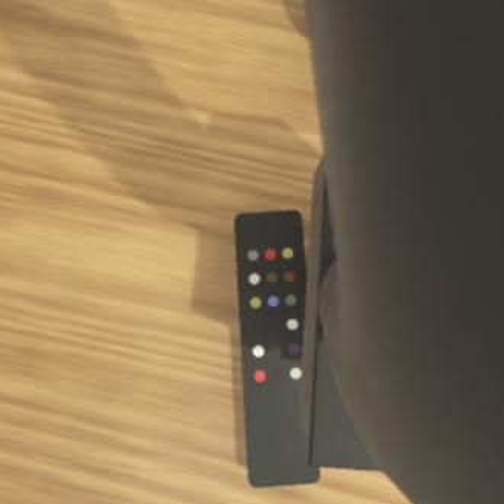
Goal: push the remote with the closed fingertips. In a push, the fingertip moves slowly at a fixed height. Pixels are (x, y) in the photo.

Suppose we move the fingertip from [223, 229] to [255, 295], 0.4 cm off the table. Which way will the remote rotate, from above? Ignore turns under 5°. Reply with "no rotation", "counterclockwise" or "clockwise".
clockwise
